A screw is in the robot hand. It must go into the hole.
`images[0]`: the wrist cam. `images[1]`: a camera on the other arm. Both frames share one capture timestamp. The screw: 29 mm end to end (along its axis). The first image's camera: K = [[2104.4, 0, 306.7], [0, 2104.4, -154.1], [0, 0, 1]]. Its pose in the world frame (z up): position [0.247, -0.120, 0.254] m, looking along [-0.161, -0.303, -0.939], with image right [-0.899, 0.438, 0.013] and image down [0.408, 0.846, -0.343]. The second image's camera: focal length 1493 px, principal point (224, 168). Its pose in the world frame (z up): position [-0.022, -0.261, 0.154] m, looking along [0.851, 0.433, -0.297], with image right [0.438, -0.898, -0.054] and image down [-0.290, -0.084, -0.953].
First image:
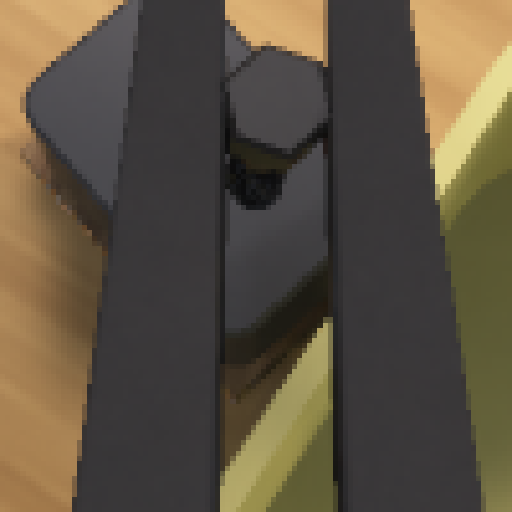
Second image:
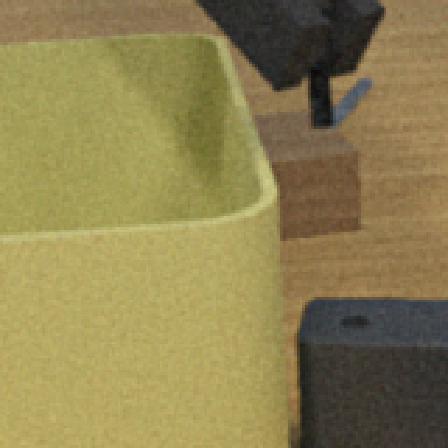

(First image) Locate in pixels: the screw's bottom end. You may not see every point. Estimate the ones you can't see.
(254, 177)

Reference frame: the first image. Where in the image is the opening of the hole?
(255, 183)

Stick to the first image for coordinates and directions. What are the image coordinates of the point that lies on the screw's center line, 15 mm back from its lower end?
(265, 140)

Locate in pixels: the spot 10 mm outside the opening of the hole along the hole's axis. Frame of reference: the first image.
(254, 164)

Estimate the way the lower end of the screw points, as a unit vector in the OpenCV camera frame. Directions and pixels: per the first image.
[-0.08, 0.34, 0.94]

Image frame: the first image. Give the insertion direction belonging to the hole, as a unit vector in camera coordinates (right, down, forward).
[-0.01, 0.34, 0.94]

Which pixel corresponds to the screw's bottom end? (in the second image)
(322, 125)

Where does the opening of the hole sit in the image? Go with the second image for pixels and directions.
(354, 321)

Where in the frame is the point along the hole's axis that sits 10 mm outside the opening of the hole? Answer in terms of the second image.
(353, 274)

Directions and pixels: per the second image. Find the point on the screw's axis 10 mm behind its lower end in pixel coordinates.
(318, 76)

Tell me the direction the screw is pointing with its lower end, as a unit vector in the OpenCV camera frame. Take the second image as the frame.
[0.11, 0.93, 0.34]

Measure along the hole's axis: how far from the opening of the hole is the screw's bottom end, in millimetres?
39 mm

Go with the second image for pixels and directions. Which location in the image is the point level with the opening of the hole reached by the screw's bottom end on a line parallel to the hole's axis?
(329, 312)

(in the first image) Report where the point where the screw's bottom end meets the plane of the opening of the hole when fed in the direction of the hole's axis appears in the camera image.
(258, 251)

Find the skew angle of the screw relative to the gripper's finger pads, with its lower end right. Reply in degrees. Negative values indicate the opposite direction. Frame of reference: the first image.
-4.0

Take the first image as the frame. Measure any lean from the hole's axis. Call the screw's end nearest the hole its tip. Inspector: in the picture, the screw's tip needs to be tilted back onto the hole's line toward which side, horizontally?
Right

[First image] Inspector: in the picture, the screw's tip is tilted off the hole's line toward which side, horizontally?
Left

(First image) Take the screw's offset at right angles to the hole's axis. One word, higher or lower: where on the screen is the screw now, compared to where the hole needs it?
lower

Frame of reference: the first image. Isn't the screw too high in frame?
No

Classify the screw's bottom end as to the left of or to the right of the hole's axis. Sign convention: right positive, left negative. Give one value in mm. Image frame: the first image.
0

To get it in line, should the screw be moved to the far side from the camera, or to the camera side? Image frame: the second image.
To the camera side, 5 mm.

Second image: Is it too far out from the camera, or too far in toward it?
Too far out from the camera, 5 mm.
